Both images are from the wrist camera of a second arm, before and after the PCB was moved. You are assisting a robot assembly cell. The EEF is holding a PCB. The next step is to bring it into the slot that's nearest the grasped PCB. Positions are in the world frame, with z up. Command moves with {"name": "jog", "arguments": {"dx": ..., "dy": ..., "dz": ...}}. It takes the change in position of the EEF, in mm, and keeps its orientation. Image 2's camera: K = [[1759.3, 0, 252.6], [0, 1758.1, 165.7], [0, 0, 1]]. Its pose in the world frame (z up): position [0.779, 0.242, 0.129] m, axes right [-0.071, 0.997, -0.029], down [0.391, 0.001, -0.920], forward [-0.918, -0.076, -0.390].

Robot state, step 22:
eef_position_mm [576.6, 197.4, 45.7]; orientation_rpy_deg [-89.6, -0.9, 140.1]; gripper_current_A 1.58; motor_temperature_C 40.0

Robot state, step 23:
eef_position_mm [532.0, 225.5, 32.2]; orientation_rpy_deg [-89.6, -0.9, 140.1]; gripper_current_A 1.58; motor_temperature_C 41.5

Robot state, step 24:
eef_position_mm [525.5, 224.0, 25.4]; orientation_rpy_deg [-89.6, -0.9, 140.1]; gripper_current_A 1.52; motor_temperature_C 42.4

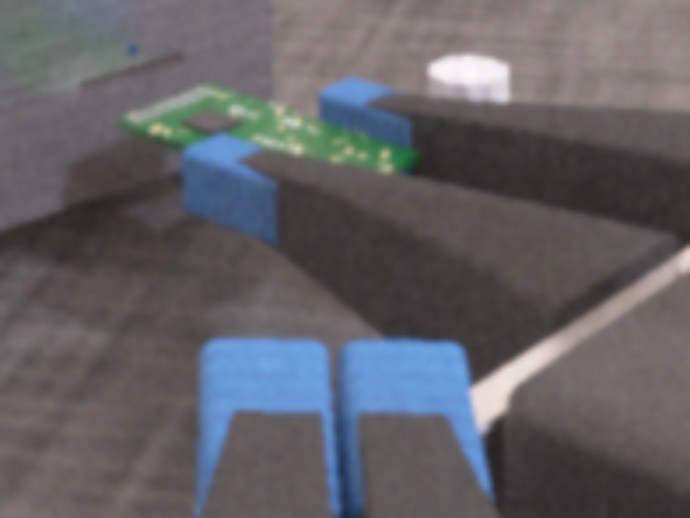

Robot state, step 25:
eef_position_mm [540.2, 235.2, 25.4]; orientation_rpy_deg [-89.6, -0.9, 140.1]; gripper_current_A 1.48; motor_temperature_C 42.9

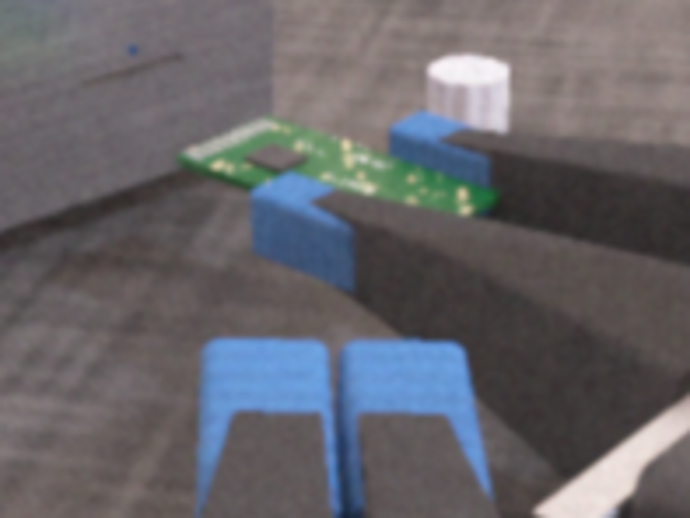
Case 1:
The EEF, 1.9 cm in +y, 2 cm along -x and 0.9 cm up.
{"name": "jog", "arguments": {"dx": -20.0, "dy": 19.0, "dz": 9.0}}

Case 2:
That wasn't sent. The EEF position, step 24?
[525.5, 224.0, 25.4]
